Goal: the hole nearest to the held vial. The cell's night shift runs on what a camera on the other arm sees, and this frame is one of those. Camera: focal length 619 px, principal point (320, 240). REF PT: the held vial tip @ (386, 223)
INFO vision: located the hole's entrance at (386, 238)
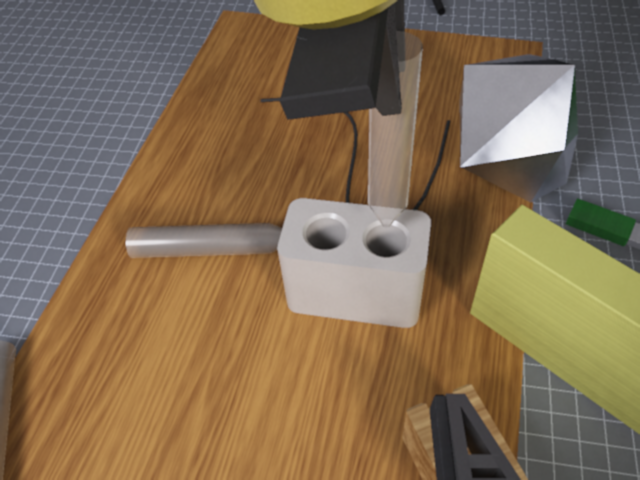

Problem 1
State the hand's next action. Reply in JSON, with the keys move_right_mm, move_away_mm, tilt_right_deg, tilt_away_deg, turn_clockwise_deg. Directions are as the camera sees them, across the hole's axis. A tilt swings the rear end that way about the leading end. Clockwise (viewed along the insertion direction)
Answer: {"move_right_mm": 0.3, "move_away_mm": 0.1, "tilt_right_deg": 0, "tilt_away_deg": -1, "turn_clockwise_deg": 0}
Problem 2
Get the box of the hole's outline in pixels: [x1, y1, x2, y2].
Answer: [365, 222, 407, 255]
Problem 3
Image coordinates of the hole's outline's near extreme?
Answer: (385, 255)
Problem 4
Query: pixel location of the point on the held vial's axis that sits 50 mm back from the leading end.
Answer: (391, 130)
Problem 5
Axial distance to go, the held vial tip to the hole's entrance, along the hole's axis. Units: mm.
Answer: 9.7 mm
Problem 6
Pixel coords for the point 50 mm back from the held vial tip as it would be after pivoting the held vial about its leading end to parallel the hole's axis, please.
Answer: (391, 131)
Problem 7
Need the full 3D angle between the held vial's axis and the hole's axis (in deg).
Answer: 1°
